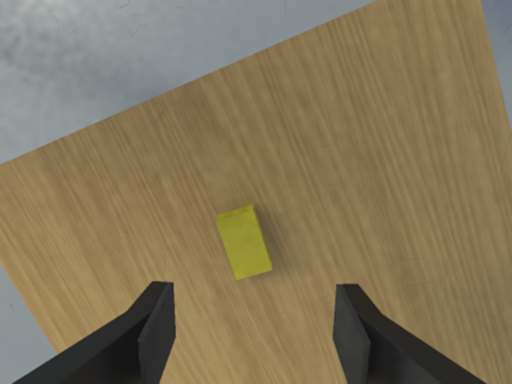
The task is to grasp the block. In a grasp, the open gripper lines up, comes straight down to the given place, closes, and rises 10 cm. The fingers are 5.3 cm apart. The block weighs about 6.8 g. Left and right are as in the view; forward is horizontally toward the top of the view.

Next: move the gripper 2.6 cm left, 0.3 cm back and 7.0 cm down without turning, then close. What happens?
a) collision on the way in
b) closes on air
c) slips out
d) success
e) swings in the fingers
a
